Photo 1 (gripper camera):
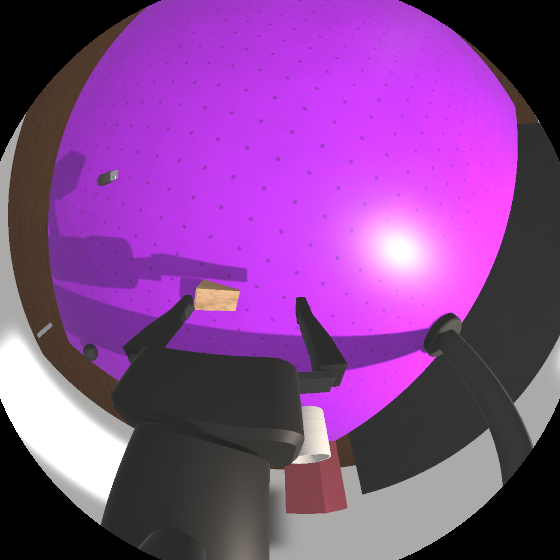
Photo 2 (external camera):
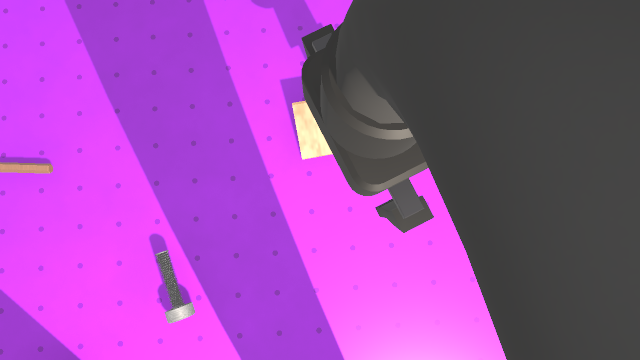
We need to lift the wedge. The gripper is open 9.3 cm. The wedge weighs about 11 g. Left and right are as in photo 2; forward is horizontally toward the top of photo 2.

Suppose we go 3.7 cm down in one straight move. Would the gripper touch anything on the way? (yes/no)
yes
